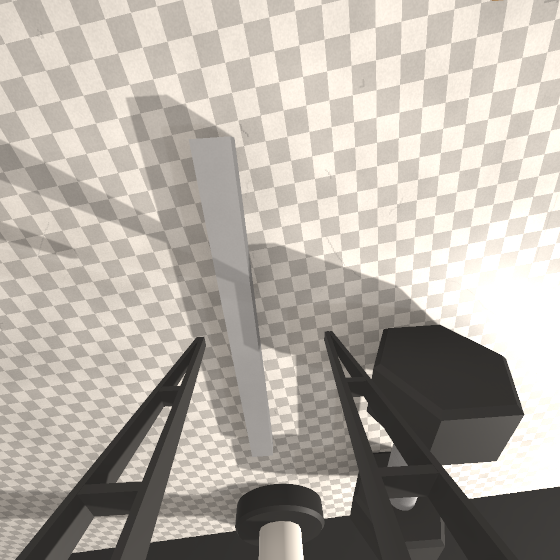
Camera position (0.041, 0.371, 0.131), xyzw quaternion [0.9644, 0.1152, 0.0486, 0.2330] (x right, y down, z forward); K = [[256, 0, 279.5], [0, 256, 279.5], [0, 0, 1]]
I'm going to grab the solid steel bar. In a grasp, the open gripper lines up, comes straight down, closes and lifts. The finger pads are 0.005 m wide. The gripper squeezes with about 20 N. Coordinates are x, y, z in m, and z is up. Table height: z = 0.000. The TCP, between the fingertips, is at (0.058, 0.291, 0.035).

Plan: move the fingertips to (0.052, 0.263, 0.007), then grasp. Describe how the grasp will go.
It's held firmly, and lifts cleanly.

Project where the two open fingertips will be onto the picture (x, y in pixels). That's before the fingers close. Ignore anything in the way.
(198, 344) and (290, 340)

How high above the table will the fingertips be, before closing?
0.007 m

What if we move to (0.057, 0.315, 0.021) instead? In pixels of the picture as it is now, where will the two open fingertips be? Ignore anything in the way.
(215, 284) and (332, 280)

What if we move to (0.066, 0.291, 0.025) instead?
(225, 329) and (334, 325)
